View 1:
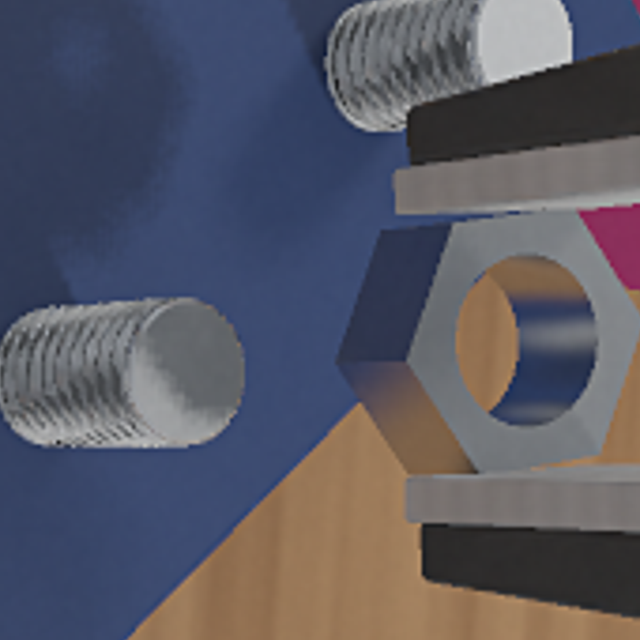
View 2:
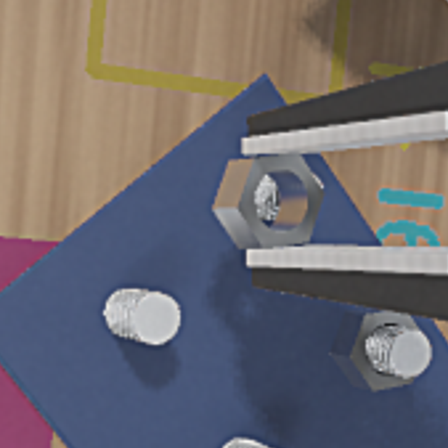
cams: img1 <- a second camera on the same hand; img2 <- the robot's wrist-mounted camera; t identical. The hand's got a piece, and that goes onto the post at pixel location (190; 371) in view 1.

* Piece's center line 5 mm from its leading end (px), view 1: [506, 341]

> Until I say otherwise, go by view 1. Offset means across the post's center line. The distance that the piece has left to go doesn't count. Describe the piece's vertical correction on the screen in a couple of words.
Move it down

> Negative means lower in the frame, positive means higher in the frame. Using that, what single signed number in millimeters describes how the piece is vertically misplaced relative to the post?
+0.9 mm
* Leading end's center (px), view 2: [254, 201]

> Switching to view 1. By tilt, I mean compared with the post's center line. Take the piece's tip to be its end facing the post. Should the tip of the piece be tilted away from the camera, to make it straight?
No
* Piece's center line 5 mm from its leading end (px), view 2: [274, 200]

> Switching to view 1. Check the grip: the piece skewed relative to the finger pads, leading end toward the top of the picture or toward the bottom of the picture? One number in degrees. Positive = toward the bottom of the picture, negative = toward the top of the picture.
-0.2
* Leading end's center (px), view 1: [449, 344]
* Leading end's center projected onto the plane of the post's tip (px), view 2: [233, 202]
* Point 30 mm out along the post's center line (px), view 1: [599, 355]
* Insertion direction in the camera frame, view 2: [-0.28, -0.07, 0.96]
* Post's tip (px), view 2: [301, 194]
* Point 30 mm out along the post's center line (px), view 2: [413, 188]
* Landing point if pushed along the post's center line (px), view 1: [358, 348]

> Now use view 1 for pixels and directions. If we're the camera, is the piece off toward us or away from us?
away from us

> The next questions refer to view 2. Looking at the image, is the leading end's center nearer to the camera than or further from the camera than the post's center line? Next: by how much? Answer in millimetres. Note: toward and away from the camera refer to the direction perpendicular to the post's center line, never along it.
11.5 mm nearer

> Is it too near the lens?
Yes

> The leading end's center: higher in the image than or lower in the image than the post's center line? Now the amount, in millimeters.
0.8 mm lower
